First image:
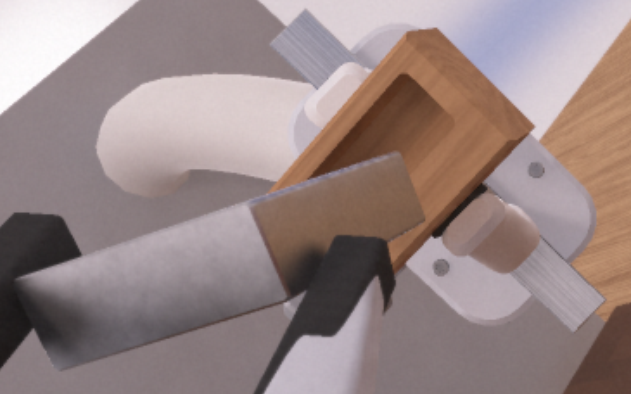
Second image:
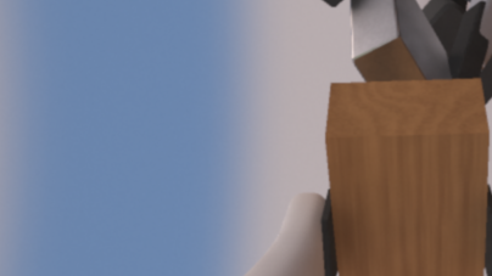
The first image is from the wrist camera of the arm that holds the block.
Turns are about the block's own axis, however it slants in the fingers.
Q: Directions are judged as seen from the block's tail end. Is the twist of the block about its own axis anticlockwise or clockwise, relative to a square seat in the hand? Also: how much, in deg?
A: 21° anticlockwise

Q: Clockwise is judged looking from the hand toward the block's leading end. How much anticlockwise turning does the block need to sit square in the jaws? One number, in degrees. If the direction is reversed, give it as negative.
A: -21
